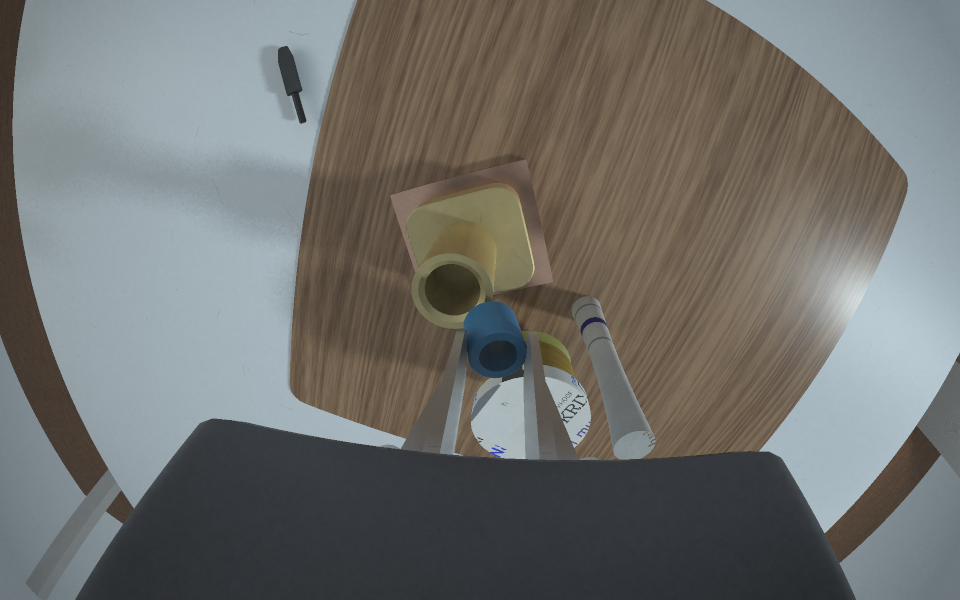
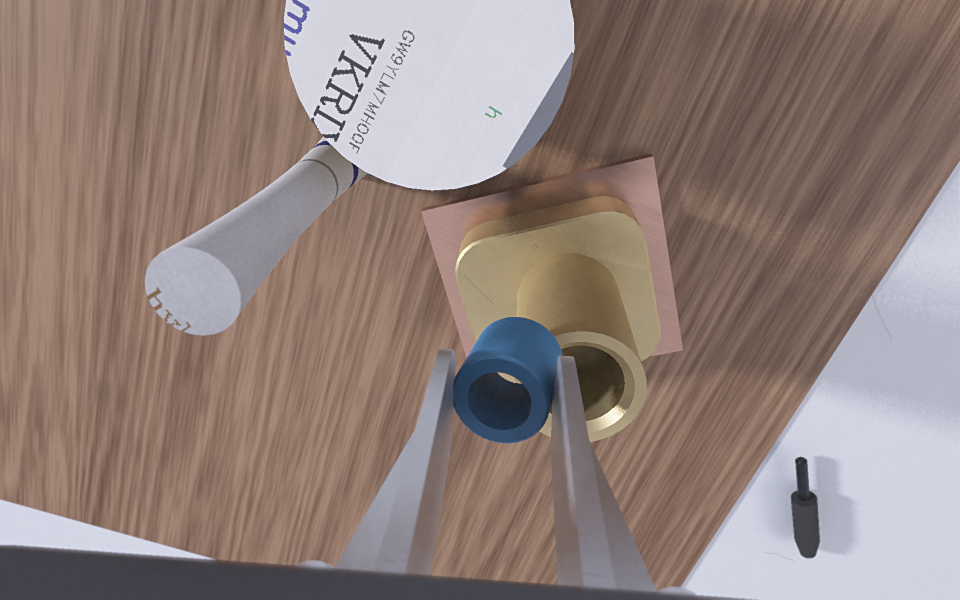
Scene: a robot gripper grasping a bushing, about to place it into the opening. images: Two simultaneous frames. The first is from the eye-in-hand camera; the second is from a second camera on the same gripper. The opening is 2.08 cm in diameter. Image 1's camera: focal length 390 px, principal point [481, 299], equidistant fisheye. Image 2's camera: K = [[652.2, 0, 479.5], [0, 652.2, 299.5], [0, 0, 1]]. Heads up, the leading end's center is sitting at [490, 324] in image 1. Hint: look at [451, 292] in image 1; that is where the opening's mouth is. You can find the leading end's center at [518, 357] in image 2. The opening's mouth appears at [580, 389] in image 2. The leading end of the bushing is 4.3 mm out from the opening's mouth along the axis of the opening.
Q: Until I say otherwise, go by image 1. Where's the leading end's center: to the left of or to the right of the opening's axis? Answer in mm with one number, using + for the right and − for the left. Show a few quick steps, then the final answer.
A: Leading end at [490, 324], opening at [451, 292]
Gap along the axis ≈ 4.3 mm
Pushed straight in, it lands at [490, 319]
Its miss has a component of 43.6 px to the right
Scale that way ≈ 2.72 px/mm
Offset = 43.6 / 2.72 = 16.0 mm
Answer: +16.0
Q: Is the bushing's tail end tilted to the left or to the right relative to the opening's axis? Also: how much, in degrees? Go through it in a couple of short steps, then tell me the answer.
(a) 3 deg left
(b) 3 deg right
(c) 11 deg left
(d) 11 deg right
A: Leading end at [490, 324]
10 mm back along its center line: [494, 340]
If it were straight, that would be at [488, 338]
The difference has a component of 5.6 px to the right
At about 2.93 px/mm, that's 5.6 / 2.93 = 1.9 mm
Its tail end leans asin(1.9 / 10) = 11° that way, so its leading end points to the left
Answer: d
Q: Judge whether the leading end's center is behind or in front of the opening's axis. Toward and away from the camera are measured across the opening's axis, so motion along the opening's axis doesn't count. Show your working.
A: Image 1: leading end at [490, 324], opening at [451, 292]
Image 2: leading end at [518, 357], opening at [580, 389]
Let g be the gap along the axis, d the offset away from image 1's camera, and s the offset to the right in image 1
s ≈ 16.0 mm
In image 1 it looks 6.7 mm out along the axis: 0.43 g + 0.89 d - 0.12 s = 6.7
In image 2 it looks -8.3 mm out along the axis: 0.55 g - 0.78 d - 0.3 s = -8.3
Solving: g = 4.4 mm, d = 7.6 mm
Answer: Behind
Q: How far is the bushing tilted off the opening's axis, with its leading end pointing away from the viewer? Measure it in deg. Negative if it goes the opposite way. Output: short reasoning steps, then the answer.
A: Leading end at [490, 324]
10 mm back along its center line: [494, 340]
If it were straight, that would be at [488, 338]
The difference has a component of 0.6 px away from the viewer
At about 2.52 px/mm, that's 0.6 / 2.52 = 0.2 mm
Its tail end leans asin(0.2 / 10) = 1° that way, so its leading end points toward the viewer
Answer: -1
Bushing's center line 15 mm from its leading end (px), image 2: [503, 391]
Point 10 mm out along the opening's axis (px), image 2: [583, 414]
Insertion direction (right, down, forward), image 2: [0.06, -0.42, 0.90]
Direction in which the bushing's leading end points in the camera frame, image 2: [0.24, -0.36, 0.90]
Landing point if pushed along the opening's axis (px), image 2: [518, 348]
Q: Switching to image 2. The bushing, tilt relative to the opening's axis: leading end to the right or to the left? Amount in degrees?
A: Right, 10 deg
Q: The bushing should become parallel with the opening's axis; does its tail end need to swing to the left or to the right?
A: Right
